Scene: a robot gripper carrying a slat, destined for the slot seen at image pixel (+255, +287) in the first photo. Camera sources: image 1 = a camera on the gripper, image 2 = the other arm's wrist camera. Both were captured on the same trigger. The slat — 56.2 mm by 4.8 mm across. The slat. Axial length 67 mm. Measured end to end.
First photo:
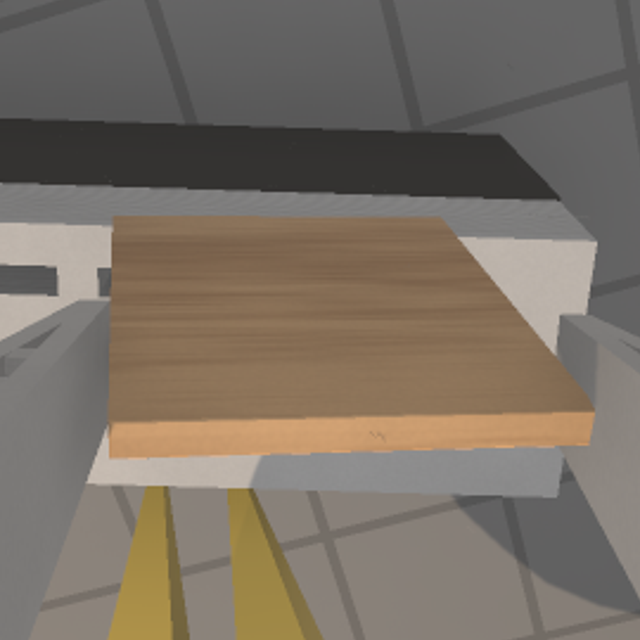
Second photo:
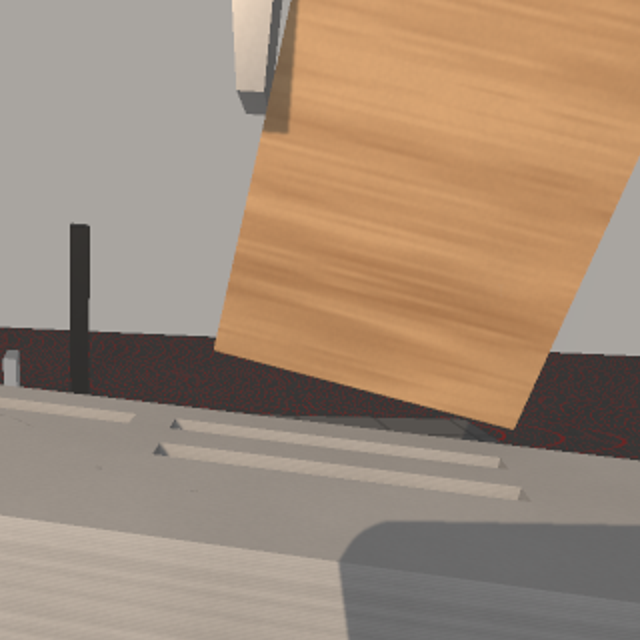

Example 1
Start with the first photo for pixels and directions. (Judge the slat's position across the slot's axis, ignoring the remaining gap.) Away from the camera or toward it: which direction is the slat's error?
Toward the camera.
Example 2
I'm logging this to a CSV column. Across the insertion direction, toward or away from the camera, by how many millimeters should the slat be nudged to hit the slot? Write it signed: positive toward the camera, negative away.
-13.2
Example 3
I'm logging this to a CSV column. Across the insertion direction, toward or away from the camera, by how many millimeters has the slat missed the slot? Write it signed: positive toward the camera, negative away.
13.2
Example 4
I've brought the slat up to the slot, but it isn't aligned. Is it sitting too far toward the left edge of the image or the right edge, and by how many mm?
The right edge, 3.7 mm
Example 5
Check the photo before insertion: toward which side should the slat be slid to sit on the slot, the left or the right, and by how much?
The left, 3.7 mm
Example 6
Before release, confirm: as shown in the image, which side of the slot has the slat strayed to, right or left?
Right
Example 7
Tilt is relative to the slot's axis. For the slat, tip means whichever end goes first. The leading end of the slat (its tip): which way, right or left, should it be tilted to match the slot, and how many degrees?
Right, 8.4°
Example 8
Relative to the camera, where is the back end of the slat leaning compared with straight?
Away from the camera
